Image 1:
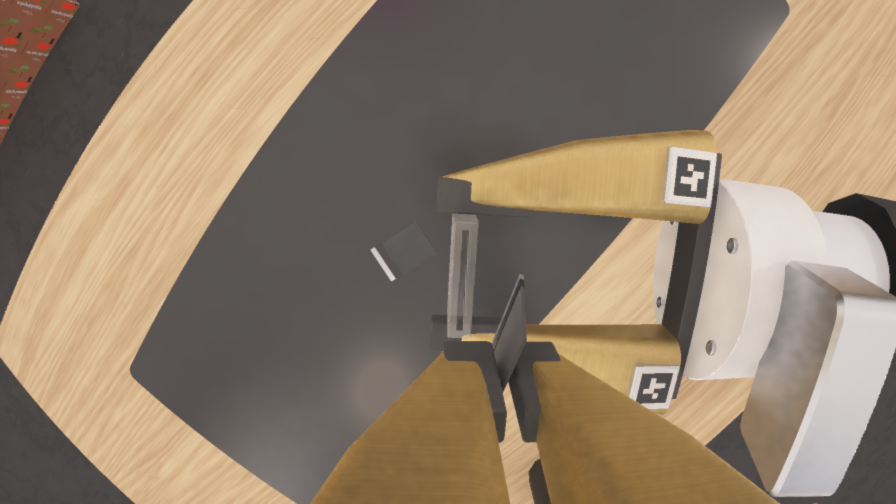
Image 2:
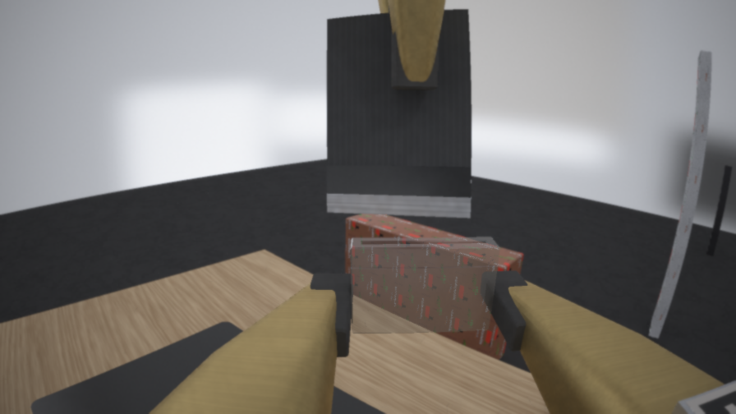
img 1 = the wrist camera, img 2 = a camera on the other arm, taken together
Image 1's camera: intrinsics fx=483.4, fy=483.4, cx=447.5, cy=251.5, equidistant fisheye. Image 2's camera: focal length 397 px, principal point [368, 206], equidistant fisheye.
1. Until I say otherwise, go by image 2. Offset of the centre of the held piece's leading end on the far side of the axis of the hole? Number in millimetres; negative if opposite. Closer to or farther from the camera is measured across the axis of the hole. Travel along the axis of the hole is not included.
-11.8
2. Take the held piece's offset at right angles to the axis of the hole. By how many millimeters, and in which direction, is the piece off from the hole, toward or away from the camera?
11.8 mm toward the camera
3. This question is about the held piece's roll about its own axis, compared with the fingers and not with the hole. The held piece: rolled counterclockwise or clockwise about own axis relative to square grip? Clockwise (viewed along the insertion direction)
Clockwise
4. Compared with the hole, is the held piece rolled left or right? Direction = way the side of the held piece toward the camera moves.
Left
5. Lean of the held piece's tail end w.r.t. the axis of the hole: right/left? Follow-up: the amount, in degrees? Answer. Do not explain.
Left, 1.2°
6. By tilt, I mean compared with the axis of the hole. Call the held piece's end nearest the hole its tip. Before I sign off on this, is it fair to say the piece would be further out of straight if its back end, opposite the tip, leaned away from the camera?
Yes
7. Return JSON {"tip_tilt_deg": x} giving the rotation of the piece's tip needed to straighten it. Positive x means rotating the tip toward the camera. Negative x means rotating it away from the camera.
{"tip_tilt_deg": -7.8}
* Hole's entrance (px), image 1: [462, 282]
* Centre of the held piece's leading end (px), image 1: [502, 322]
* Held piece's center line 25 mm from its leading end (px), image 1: [499, 364]
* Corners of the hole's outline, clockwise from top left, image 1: [463, 230], [468, 231], [462, 330], [456, 330]
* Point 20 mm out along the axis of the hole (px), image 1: [465, 307]
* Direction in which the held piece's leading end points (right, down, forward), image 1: [0.13, -0.24, 0.96]
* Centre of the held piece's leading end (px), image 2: [396, 214]
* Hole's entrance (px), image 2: [425, 242]
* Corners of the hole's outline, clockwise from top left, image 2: [361, 241], [485, 240], [487, 242], [361, 243]
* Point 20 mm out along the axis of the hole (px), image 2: [428, 159]
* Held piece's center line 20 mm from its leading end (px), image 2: [396, 116]
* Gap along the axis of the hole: 10.3 mm
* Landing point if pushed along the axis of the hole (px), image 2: [395, 261]
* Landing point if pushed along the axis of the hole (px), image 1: [498, 309]
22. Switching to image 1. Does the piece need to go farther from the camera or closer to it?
Closer to the camera, by 10.6 mm.
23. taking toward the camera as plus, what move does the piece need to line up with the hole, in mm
+10.6 mm
